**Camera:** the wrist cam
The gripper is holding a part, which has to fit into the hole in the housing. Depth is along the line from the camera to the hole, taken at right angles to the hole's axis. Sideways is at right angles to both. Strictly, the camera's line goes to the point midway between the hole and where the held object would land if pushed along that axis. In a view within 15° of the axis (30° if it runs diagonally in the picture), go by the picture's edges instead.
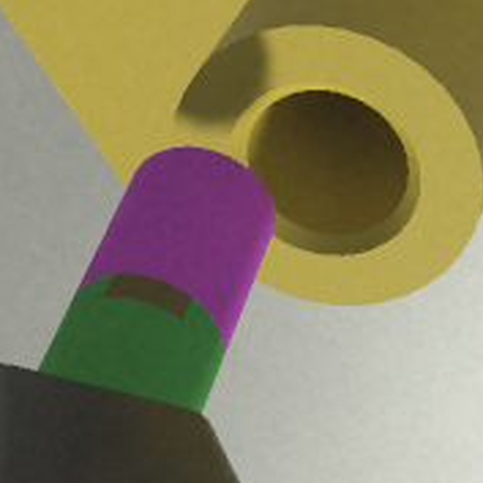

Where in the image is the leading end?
[203, 204]

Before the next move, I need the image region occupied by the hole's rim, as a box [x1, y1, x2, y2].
[242, 97, 404, 242]

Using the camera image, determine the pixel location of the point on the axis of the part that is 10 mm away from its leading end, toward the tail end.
[162, 297]

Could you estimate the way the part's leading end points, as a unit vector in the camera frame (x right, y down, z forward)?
[0.34, -0.66, 0.67]

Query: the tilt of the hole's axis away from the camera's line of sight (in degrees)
34 deg

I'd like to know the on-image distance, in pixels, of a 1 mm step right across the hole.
14.1

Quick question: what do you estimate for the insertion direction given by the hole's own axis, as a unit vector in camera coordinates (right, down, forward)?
[0.39, -0.55, 0.74]

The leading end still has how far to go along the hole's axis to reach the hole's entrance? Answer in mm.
7.5 mm

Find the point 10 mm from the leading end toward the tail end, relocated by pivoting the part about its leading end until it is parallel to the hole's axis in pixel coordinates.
[154, 280]

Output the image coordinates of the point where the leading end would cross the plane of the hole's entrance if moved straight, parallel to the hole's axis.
[236, 152]

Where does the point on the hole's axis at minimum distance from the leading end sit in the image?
[292, 225]

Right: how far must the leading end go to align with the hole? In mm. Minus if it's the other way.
6.0

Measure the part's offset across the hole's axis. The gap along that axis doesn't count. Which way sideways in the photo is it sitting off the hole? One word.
left

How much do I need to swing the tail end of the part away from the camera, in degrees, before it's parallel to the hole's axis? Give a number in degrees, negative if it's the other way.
-5

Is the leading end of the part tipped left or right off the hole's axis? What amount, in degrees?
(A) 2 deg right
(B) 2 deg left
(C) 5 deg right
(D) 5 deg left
D

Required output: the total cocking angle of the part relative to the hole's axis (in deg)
8 deg
